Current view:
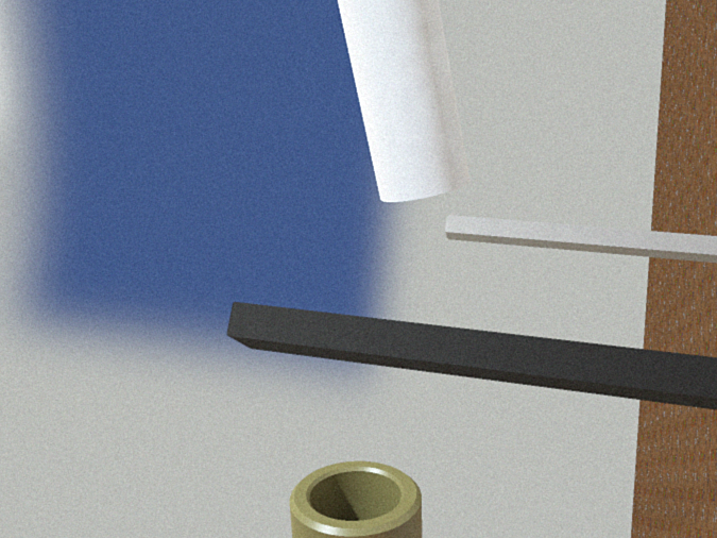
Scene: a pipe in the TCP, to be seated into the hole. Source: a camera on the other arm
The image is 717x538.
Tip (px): (424, 189)
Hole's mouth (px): (355, 492)
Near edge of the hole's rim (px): (353, 518)
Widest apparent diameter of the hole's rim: 92 px
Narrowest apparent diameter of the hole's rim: 50 px
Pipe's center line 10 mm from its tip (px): (398, 54)
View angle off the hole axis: 58 degrees
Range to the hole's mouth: 6.1 cm
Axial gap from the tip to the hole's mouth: 24.7 mm
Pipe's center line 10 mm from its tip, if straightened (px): (423, 50)
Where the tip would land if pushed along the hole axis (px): (428, 475)
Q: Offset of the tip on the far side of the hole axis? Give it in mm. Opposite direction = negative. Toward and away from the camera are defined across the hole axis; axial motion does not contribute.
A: +2.4
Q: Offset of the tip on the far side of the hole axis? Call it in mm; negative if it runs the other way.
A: +2.4
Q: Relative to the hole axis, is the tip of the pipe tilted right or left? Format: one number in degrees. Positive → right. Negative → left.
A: +10
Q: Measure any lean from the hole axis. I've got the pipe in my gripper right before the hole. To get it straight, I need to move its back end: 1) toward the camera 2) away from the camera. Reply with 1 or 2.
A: 2
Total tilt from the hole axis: 10 degrees
